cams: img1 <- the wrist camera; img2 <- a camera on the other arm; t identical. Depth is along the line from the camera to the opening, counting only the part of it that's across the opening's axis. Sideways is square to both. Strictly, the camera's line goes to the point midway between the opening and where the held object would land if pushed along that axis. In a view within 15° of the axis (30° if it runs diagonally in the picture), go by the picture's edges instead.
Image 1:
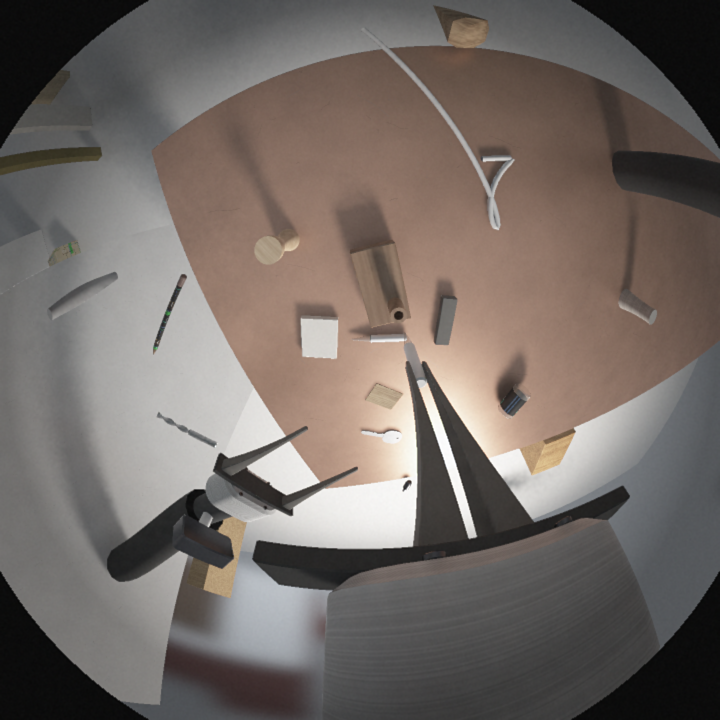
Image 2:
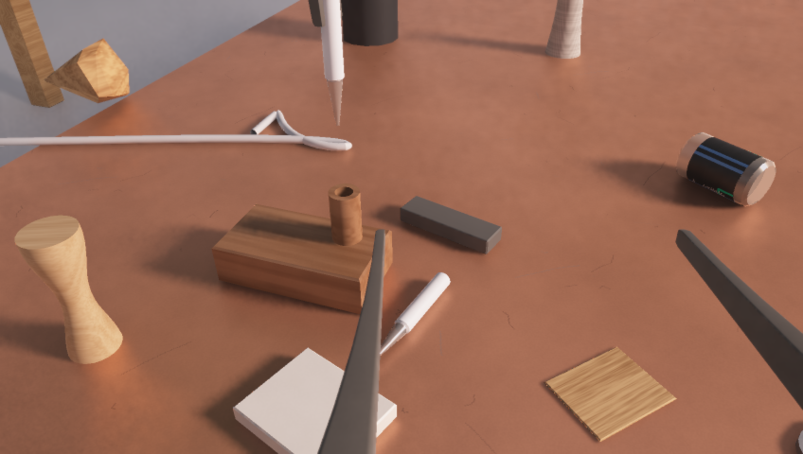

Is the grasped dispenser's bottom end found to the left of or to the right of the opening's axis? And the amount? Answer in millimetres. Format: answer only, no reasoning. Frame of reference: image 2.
left, 0.5 mm

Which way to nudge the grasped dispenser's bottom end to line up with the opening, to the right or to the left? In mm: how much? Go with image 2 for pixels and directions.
right, 0.5 mm

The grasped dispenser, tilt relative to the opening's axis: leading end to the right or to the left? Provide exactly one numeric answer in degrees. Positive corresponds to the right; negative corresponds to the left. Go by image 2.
0

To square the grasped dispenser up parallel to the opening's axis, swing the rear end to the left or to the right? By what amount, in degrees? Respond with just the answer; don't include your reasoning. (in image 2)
0 deg
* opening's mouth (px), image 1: (398, 315)
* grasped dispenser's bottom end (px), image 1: (404, 332)
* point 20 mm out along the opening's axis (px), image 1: (402, 326)
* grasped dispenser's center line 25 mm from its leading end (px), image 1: (410, 351)
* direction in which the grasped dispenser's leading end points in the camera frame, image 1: [0.00, -0.55, 0.83]
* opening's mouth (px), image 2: (344, 191)
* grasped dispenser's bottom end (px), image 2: (337, 125)
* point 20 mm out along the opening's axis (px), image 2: (341, 151)
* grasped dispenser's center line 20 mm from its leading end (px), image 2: (334, 78)
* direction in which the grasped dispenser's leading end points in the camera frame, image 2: [0.00, 0.82, 0.58]
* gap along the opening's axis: 32.0 mm
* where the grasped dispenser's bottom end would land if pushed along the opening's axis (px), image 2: (342, 191)
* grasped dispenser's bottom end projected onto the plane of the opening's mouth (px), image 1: (398, 314)
